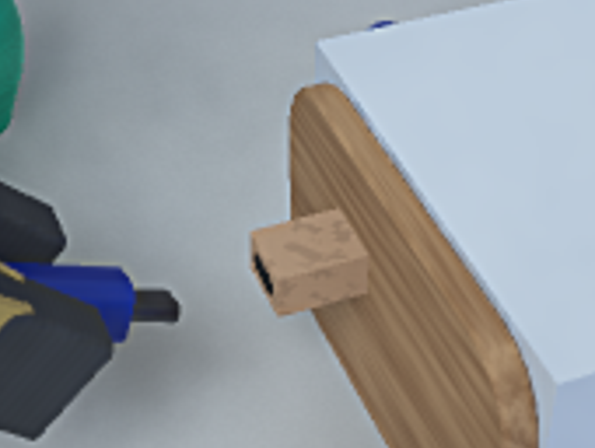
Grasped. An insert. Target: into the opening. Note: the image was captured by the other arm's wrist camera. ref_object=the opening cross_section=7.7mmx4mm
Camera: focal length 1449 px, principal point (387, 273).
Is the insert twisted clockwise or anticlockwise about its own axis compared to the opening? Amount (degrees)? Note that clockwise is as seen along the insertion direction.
Hard to tell from this view: somewhere between 4 degrees anticlockwise and 37 degrees anticlockwise. A closer look or another angle would help.

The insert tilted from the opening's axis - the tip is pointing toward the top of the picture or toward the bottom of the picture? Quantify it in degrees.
down, 15 degrees

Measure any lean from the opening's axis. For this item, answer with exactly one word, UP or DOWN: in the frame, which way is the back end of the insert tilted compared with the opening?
UP

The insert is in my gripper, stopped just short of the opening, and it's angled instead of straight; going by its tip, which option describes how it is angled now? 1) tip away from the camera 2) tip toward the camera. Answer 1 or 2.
1

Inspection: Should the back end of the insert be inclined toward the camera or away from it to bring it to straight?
The back end should be inclined 14° away from the camera.

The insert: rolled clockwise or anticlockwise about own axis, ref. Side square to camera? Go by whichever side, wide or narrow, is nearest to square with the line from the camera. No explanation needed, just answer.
clockwise
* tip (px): (171, 306)
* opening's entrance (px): (263, 274)
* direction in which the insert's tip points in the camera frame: [0.85, 0.04, 0.52]
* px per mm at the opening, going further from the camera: 1.7
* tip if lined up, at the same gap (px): (168, 299)
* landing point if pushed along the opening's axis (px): (266, 280)
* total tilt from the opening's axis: 21 degrees
